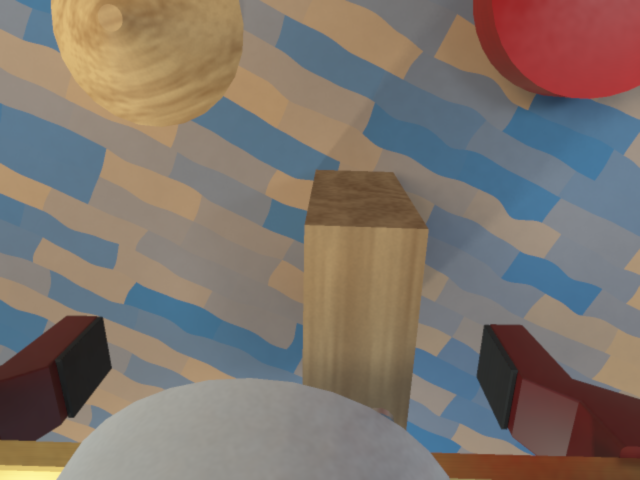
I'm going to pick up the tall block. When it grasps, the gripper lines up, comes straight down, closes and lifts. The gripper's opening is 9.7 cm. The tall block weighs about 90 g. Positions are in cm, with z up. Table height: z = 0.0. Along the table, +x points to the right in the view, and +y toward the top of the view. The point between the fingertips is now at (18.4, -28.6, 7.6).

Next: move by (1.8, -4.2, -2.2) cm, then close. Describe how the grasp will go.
It's held firmly, and lifts cleanly.

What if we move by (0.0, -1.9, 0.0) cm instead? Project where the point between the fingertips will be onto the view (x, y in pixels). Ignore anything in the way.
(293, 406)

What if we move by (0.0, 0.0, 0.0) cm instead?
(291, 345)
